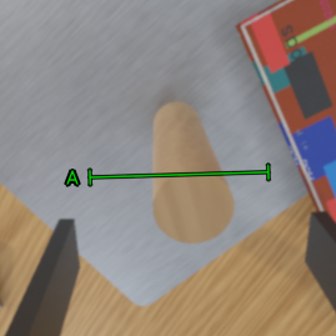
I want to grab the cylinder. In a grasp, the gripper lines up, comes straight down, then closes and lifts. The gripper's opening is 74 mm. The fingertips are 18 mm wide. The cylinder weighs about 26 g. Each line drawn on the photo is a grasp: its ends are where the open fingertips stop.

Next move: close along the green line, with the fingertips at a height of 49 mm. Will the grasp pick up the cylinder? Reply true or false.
false
